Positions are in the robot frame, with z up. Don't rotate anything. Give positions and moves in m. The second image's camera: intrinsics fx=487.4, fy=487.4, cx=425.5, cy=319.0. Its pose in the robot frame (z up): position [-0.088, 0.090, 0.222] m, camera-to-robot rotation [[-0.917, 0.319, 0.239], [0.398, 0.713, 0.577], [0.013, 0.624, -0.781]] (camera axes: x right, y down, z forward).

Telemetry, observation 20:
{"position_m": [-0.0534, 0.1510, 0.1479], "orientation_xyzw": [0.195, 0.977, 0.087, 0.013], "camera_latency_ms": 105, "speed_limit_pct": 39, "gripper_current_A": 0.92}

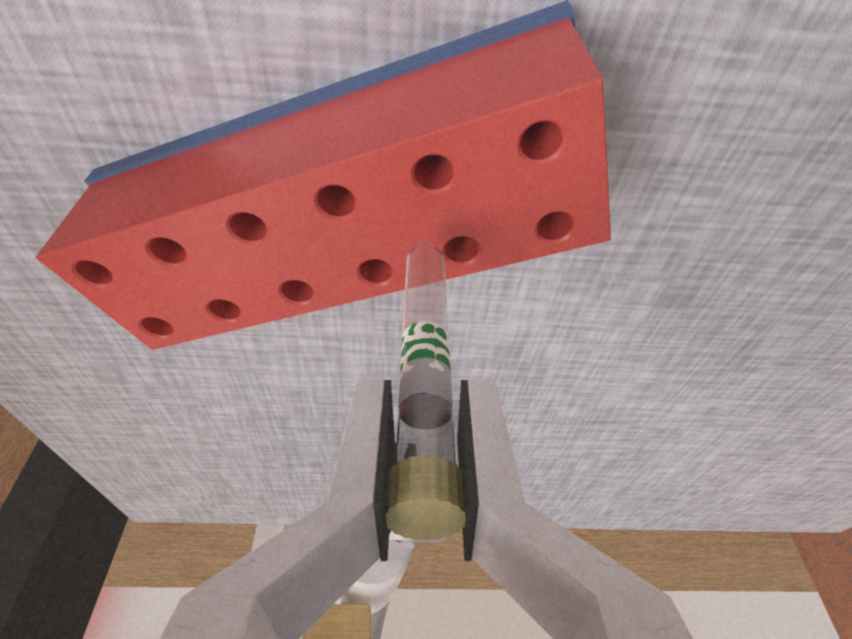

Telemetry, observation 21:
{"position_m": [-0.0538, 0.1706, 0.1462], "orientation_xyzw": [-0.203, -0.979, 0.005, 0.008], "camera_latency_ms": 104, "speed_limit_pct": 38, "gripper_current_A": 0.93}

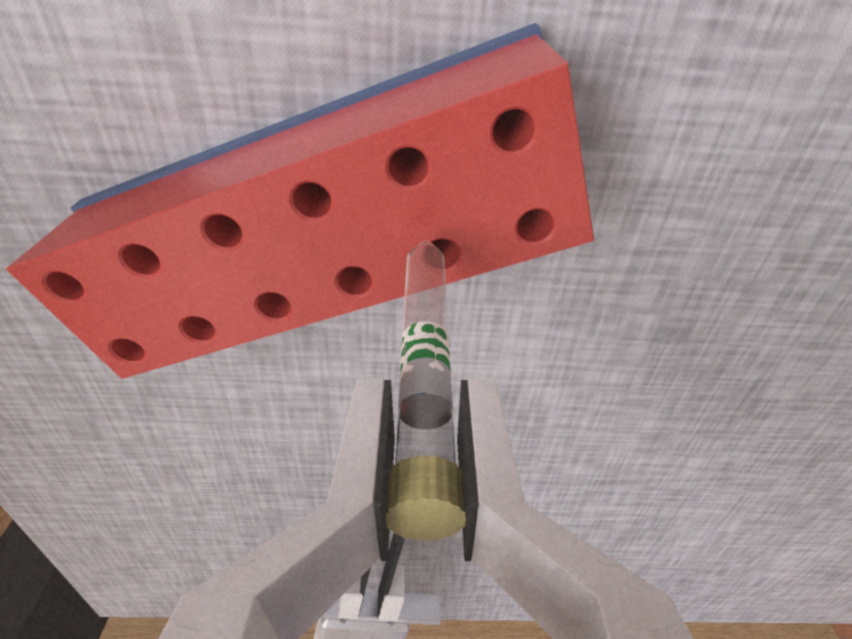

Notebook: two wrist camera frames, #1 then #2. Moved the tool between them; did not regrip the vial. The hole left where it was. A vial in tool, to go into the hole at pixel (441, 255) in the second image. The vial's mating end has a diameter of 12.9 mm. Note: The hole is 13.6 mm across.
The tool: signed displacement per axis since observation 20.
[-0.0004, 0.0196, -0.0017]
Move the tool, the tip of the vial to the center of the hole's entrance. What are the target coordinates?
[-0.0557, 0.1818, 0.1390]
